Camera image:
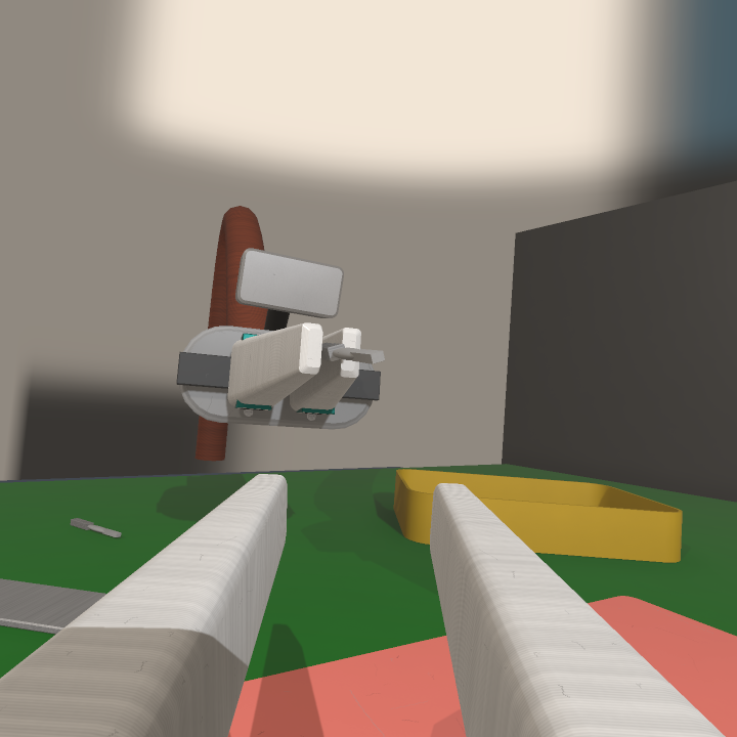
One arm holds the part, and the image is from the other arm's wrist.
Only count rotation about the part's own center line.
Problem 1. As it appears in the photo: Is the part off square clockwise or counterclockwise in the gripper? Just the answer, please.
counterclockwise

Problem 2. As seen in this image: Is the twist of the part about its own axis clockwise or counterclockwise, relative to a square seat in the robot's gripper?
counterclockwise

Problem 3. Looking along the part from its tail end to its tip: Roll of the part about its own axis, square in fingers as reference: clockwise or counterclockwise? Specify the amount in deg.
clockwise, 20°

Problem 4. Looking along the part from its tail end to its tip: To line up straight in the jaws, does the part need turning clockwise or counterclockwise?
counterclockwise
